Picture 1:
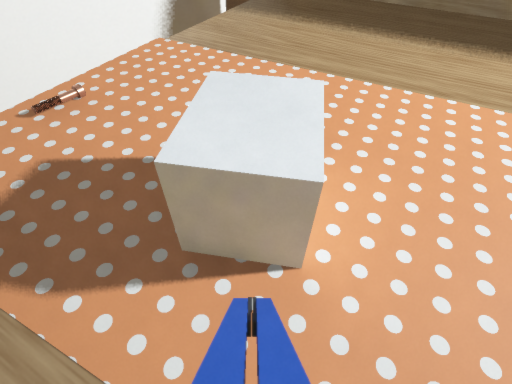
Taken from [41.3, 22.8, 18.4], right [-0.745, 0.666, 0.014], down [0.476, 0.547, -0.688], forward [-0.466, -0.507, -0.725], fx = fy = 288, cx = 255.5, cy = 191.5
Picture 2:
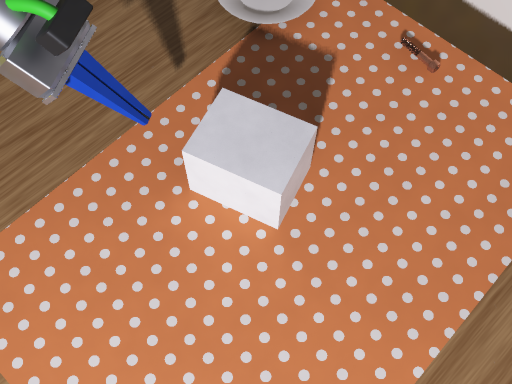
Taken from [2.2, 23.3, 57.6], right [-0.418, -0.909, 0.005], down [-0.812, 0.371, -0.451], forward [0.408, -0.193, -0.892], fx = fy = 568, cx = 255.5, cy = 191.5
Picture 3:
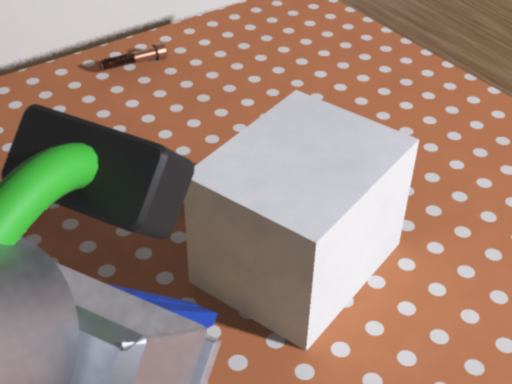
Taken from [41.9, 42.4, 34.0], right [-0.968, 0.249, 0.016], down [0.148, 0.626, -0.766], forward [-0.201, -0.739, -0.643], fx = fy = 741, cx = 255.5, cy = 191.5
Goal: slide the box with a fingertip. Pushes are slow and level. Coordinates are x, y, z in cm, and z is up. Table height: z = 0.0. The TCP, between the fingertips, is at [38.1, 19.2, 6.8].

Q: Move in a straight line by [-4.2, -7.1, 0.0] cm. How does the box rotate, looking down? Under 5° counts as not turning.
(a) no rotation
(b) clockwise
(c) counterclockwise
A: b

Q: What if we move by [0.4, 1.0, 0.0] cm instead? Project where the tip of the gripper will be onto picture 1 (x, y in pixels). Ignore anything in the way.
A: [261, 331]

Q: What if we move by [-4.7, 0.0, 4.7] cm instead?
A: [348, 167]

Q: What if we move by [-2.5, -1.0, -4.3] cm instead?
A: [273, 291]
